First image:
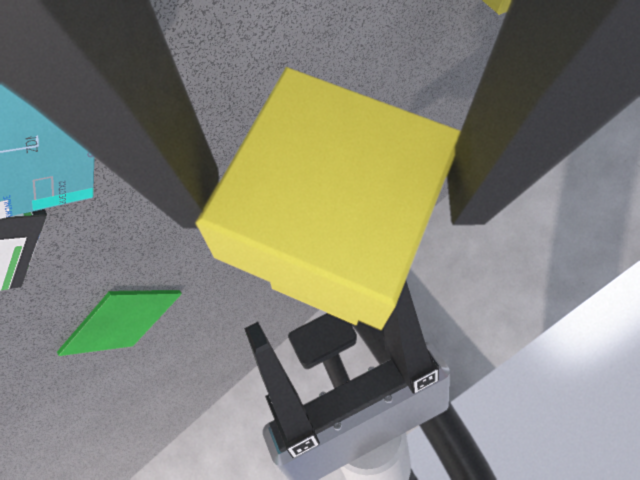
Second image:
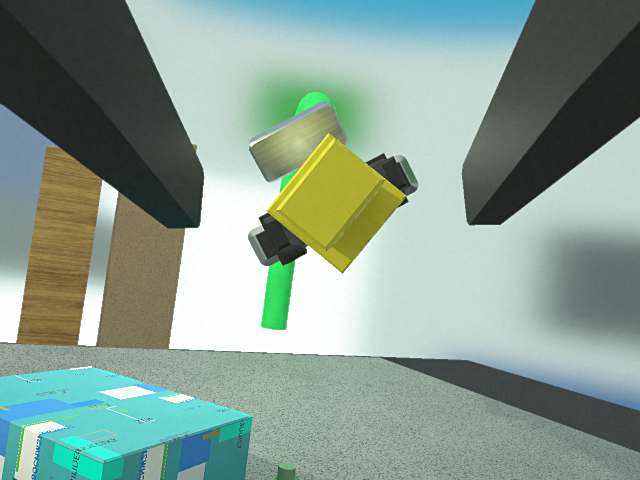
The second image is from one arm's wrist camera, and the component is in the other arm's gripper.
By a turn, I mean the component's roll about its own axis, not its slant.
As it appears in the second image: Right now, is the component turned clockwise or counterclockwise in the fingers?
counterclockwise
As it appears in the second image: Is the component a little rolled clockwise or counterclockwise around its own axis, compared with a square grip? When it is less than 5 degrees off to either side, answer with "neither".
counterclockwise
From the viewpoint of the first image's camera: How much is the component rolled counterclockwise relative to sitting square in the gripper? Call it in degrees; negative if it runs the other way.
-23.7
